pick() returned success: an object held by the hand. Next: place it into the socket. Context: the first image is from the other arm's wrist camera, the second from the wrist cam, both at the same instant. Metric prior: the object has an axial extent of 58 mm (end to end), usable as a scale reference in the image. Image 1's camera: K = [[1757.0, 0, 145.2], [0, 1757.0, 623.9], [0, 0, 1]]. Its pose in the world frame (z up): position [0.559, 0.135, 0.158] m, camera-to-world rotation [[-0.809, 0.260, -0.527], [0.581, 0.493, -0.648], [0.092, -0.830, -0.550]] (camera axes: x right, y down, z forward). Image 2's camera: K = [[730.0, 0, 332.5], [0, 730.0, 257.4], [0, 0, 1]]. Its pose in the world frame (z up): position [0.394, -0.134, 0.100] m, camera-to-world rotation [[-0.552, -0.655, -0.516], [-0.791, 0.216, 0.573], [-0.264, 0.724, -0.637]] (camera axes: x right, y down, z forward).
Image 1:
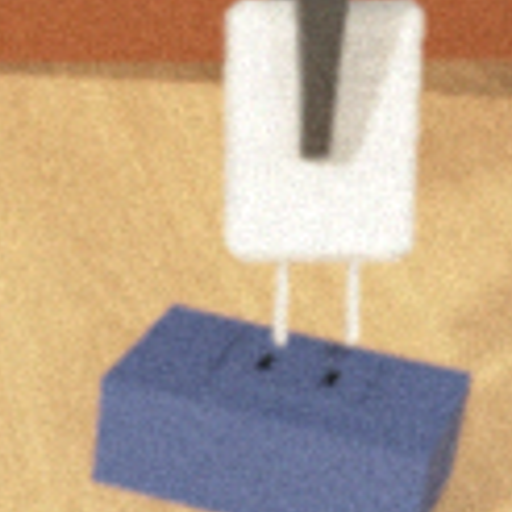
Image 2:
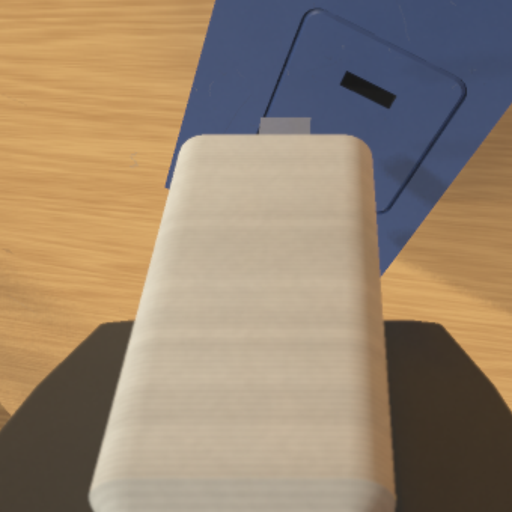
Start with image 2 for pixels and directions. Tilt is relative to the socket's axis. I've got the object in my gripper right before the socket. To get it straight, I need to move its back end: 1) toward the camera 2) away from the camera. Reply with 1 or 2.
2

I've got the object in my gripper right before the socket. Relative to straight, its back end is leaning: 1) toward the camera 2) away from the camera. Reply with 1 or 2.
1

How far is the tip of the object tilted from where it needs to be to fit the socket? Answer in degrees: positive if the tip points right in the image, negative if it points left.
-13°

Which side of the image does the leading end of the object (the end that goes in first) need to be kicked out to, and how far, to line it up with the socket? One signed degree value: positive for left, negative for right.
-13°
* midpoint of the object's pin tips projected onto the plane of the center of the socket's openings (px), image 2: (306, 122)
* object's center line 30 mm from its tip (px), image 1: (318, 169)
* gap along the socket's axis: 0.9 cm
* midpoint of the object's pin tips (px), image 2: (288, 161)
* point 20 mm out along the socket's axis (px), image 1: (313, 268)
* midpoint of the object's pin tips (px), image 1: (314, 342)
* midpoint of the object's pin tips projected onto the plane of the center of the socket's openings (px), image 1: (307, 385)

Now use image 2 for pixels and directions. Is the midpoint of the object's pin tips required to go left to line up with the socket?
no
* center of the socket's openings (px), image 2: (350, 123)

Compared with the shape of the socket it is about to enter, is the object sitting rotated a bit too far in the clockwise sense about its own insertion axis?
No
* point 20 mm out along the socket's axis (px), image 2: (309, 223)
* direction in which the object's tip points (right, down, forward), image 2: [0.00, -0.69, 0.73]
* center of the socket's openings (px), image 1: (298, 370)
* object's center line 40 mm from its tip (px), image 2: (269, 413)

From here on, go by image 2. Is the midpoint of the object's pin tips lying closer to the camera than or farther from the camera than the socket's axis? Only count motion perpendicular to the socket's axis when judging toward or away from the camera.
farther
